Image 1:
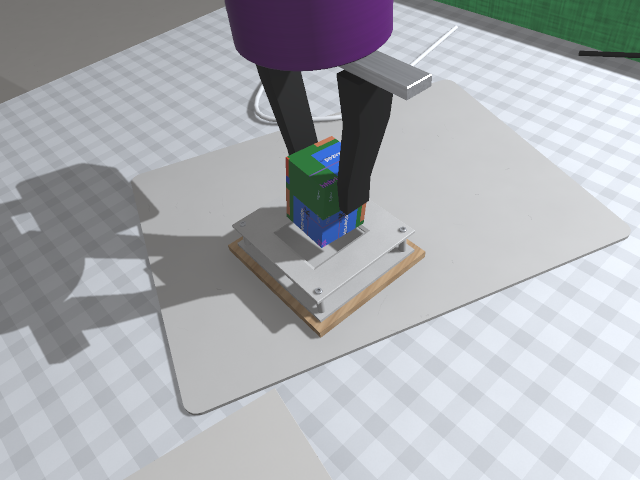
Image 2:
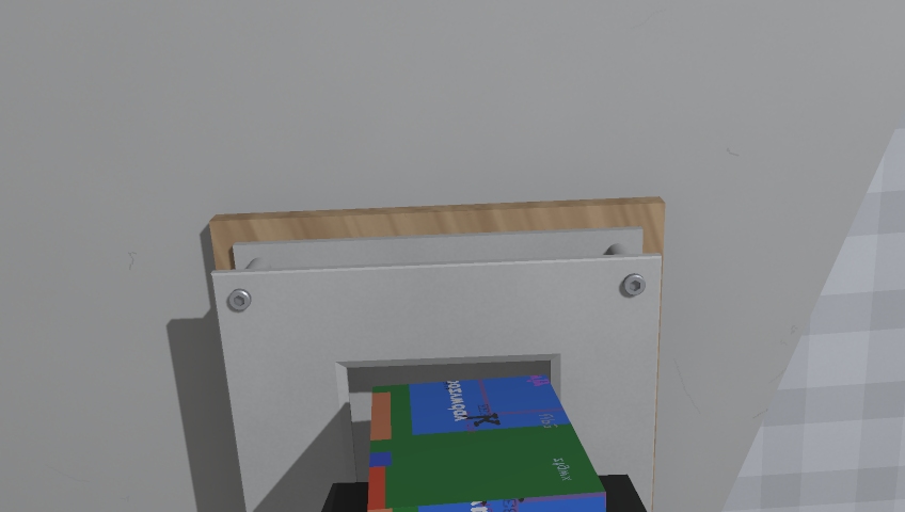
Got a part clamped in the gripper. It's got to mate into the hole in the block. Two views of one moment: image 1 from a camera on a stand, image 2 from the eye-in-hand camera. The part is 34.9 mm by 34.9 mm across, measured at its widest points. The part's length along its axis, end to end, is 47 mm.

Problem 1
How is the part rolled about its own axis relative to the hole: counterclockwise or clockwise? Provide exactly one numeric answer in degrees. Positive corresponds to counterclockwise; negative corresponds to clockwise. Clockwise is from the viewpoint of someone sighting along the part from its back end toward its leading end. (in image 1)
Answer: 0
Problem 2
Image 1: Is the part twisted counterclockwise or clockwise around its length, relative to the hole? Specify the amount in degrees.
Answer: 0°
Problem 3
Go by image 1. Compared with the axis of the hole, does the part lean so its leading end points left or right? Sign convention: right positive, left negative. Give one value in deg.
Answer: -8
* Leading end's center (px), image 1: (324, 219)
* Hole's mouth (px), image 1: (318, 231)
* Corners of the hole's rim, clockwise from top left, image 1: (272, 231), (322, 199), (365, 230), (314, 266)
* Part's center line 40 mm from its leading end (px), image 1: (327, 170)
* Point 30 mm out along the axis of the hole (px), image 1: (313, 196)
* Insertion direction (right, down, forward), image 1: [0.09, 0.69, 0.72]
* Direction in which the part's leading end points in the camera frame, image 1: [-0.04, 0.69, 0.72]
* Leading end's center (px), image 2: (463, 460)
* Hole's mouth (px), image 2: (452, 455)
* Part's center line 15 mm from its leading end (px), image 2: (470, 497)
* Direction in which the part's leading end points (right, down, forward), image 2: [-0.07, -0.22, 0.97]
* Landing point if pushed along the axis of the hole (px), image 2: (462, 437)
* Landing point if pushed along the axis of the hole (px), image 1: (326, 229)
